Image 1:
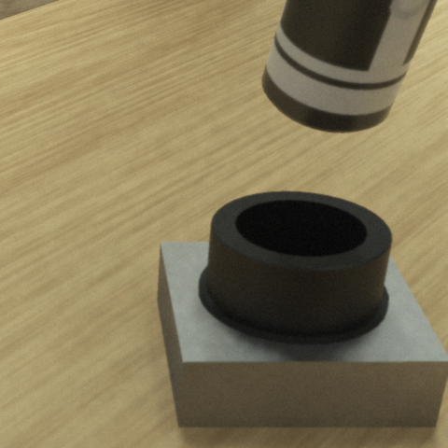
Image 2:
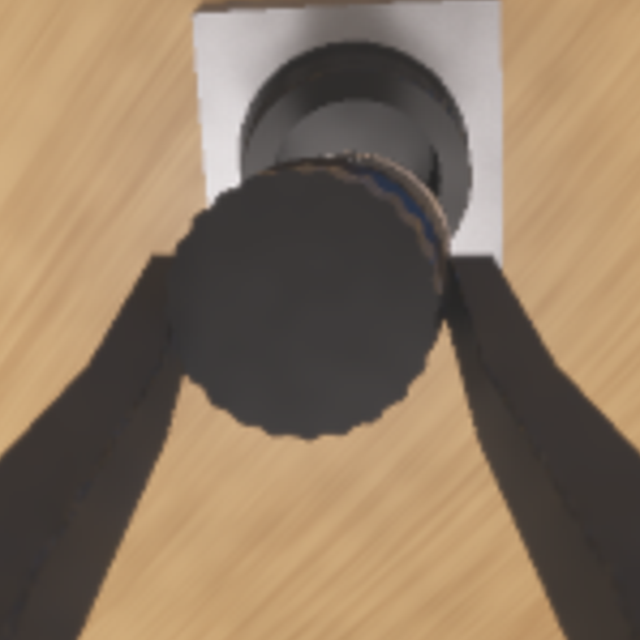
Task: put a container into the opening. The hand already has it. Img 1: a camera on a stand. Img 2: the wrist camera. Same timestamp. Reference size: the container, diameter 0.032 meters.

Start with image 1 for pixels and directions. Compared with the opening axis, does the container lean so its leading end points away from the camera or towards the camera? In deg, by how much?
13° away

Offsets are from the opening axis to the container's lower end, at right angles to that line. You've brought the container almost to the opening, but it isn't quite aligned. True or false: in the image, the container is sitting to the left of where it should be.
False

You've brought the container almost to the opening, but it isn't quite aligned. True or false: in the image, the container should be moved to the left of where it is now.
True

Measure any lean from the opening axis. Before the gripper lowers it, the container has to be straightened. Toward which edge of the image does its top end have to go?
Left

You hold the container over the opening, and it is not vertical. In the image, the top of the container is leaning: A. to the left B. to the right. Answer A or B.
B

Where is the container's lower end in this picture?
(323, 98)

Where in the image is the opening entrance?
(300, 226)

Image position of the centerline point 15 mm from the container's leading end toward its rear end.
(342, 46)

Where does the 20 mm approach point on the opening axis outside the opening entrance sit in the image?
(309, 156)

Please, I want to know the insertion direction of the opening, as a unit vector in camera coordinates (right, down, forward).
[0.03, 0.85, 0.53]

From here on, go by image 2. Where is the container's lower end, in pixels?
(354, 247)

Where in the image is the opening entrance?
(356, 182)

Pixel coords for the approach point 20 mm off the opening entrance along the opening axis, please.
(360, 215)

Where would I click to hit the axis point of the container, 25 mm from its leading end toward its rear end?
(336, 267)

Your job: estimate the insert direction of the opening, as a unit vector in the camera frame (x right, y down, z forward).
[0.00, -0.27, 0.96]

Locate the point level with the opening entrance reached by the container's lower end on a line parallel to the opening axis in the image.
(349, 184)

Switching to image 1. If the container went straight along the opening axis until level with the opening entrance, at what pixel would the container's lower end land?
(306, 226)
